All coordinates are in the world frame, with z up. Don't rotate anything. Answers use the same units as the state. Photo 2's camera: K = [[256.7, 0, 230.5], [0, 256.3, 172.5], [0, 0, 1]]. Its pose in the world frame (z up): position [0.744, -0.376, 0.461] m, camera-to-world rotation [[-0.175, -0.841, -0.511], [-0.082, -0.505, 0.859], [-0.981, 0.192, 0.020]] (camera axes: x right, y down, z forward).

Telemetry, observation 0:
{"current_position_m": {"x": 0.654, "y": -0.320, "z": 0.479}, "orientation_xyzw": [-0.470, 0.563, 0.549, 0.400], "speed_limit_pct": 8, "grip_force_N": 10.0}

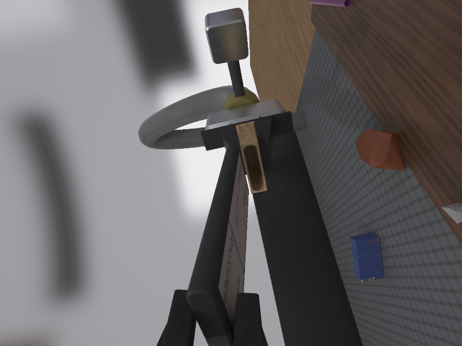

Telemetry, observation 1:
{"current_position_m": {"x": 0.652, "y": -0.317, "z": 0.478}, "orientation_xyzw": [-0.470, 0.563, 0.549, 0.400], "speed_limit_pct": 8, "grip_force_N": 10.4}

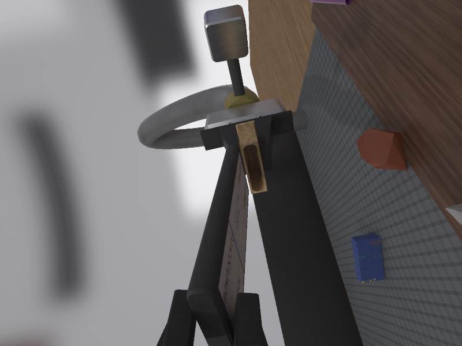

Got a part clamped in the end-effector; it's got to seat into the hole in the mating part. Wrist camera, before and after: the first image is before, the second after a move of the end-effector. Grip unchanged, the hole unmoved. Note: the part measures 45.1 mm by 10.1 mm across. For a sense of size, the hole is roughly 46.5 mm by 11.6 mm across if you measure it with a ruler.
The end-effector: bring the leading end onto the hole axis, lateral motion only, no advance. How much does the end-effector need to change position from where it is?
{"x": -0.009, "y": -0.001, "z": -0.013}
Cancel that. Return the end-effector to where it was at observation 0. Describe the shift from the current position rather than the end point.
{"x": 0.002, "y": -0.003, "z": 0.001}
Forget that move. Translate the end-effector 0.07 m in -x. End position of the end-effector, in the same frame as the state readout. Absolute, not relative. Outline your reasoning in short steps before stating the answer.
Now at {"x": 0.652, "y": -0.317, "z": 0.478}
Move by {"x": -0.070, "y": 0.000, "z": 0.000}
x: 0.652 - 0.070 = 0.582
y: -0.317 + 0.000 = -0.317
z: 0.478 + 0.000 = 0.478
Answer: {"x": 0.582, "y": -0.317, "z": 0.478}
